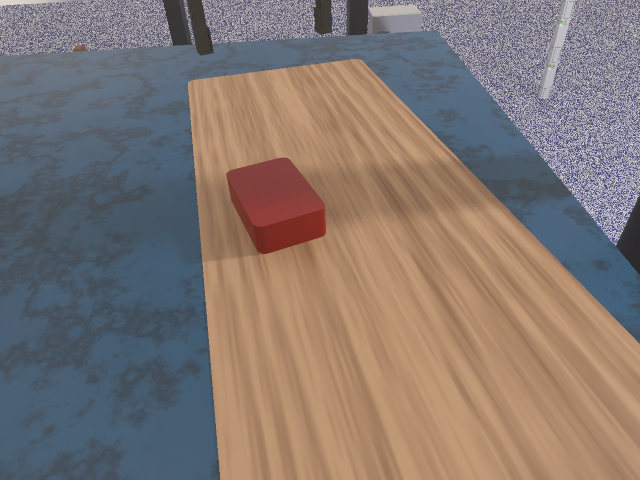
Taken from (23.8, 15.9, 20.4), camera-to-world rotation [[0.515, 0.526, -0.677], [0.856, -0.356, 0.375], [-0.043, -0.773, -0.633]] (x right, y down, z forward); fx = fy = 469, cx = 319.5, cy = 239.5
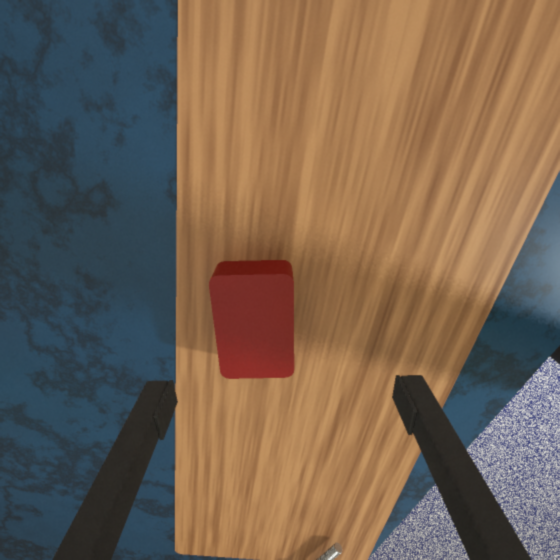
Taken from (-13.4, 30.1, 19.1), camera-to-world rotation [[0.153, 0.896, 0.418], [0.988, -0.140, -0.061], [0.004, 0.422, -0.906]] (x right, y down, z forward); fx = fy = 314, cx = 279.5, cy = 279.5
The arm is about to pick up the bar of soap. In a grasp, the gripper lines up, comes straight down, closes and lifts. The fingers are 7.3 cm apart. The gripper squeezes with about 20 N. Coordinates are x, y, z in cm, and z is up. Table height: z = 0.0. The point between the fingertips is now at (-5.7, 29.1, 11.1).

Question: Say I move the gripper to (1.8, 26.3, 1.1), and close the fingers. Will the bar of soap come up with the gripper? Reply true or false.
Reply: false

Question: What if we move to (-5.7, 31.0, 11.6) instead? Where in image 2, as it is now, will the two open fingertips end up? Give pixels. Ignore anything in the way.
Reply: (229, 395) and (460, 390)

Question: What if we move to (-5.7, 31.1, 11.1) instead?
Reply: (235, 383) and (456, 378)
